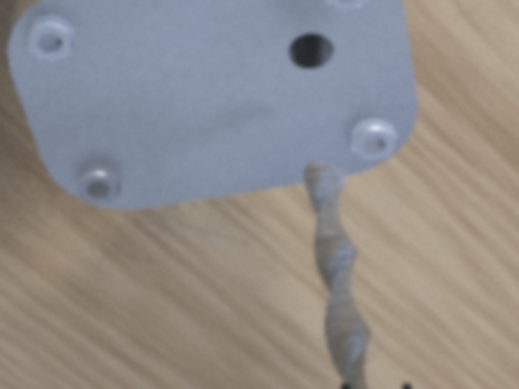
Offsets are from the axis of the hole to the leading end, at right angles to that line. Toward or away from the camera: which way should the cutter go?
Toward the camera

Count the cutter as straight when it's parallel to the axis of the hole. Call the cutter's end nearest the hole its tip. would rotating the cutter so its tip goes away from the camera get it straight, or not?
no

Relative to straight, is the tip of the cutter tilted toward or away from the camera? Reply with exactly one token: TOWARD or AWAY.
AWAY

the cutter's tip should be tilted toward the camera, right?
yes
